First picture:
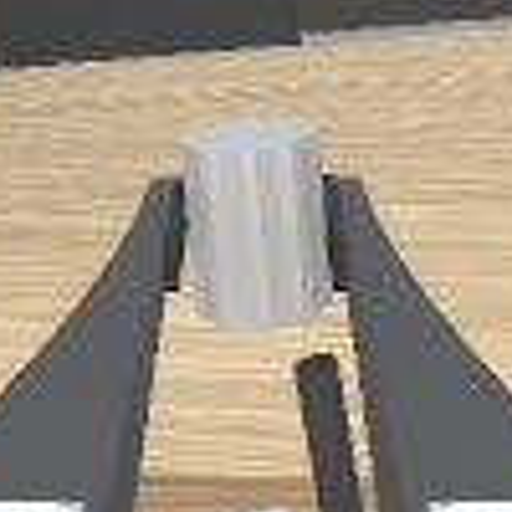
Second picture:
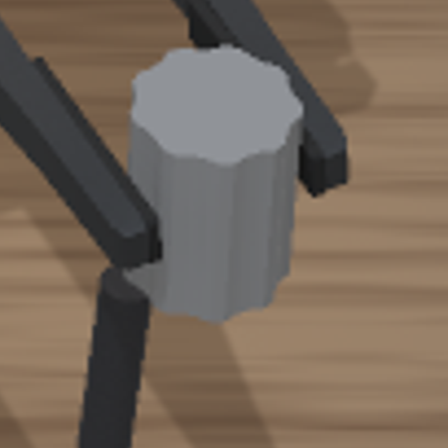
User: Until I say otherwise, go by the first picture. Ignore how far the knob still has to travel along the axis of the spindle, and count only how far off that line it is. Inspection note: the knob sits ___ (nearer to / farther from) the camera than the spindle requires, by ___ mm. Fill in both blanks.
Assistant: Farther from, 6 mm
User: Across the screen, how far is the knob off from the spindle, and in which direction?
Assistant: 5 mm to the left
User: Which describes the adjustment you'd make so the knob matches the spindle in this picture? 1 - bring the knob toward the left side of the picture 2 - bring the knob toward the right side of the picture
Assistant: 2
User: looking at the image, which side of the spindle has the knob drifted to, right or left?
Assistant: left
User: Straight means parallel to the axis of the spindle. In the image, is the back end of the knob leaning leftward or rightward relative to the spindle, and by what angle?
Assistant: Rightward, 5°
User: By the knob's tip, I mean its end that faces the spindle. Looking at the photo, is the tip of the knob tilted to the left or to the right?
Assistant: To the left.
